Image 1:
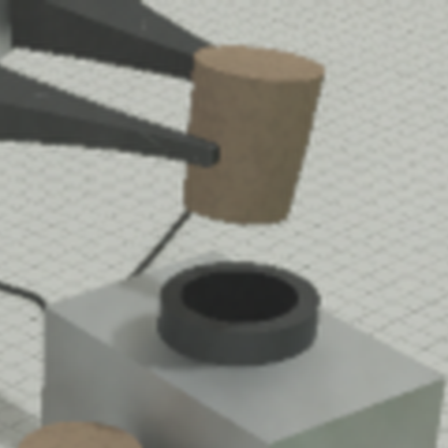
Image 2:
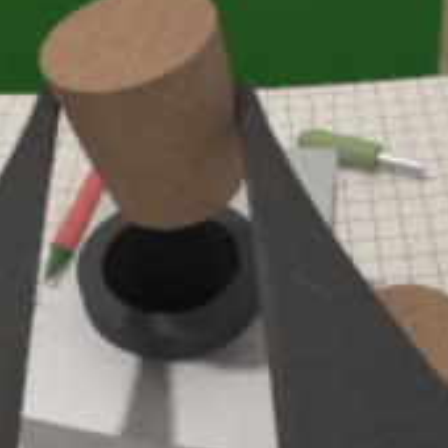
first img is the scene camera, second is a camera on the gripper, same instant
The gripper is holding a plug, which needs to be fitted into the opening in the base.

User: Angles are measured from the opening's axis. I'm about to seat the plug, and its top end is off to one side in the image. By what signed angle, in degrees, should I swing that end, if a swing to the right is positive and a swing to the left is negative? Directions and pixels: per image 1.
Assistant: -5°
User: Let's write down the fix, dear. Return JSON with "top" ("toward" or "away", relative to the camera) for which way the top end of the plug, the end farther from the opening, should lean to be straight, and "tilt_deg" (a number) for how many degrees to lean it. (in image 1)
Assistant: {"top": "toward", "tilt_deg": 8}
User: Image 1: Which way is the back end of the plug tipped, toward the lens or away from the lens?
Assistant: Away from the lens
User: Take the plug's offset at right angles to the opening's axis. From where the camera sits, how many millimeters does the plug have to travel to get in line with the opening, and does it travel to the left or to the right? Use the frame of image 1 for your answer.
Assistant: 2.9 mm, to the right
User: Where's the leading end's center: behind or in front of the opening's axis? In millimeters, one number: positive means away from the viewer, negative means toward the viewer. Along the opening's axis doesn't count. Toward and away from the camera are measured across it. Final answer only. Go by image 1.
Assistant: -3.4
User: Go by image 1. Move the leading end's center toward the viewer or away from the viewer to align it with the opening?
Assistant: Away
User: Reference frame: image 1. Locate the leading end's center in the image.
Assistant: (235, 208)
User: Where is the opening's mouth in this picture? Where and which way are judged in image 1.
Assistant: (239, 296)
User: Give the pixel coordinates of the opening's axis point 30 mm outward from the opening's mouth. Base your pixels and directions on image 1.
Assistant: (248, 188)
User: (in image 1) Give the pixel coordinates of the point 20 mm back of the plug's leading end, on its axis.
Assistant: (248, 131)
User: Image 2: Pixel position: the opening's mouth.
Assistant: (170, 260)
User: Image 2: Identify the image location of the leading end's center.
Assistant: (179, 178)
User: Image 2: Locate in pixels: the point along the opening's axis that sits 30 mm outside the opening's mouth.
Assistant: (155, 165)
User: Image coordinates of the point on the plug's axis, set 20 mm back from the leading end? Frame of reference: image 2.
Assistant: (152, 106)
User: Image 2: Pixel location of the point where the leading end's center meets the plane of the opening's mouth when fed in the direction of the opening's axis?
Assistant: (190, 260)
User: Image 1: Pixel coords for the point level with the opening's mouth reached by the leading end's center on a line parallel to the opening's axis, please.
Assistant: (228, 301)
